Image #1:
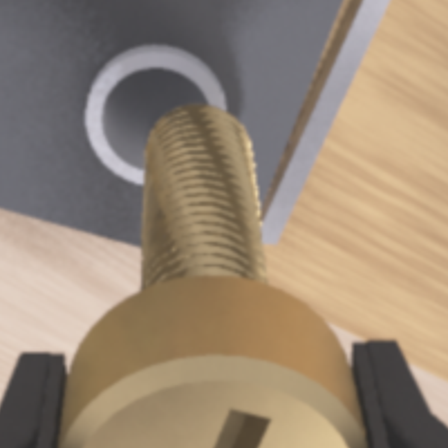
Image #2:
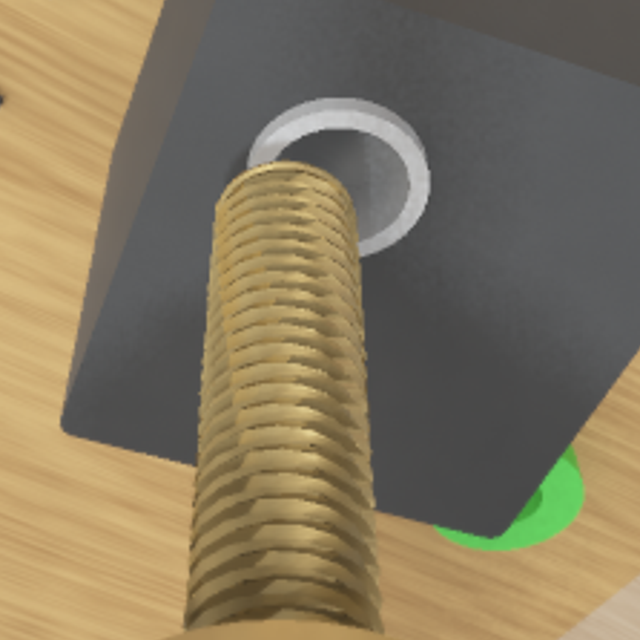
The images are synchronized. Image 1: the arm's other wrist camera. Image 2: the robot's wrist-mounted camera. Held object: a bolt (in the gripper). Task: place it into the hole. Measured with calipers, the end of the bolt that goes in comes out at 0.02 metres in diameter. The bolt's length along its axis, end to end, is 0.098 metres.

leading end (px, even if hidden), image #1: (198,152)
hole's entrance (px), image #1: (156,121)
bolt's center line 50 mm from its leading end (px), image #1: (204,290)
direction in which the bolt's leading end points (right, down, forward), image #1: [-0.04, -0.61, 0.79]
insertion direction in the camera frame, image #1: [-0.03, -0.61, 0.79]
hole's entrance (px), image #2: (337,188)
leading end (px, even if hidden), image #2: (285,214)
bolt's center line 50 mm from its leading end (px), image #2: (283,498)
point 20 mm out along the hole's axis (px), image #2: (342,276)
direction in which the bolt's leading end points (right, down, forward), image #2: [0.01, -0.60, 0.80]
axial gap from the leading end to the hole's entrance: 9 mm
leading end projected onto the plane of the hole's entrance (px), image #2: (285,175)
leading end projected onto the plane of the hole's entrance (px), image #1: (197,131)
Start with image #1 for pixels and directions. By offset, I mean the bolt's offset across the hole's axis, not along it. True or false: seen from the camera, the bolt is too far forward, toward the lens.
False
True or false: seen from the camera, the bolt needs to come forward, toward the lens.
True
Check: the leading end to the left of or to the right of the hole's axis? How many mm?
right, 8 mm
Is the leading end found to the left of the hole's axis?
no
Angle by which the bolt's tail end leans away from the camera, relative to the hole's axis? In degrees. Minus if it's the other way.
0
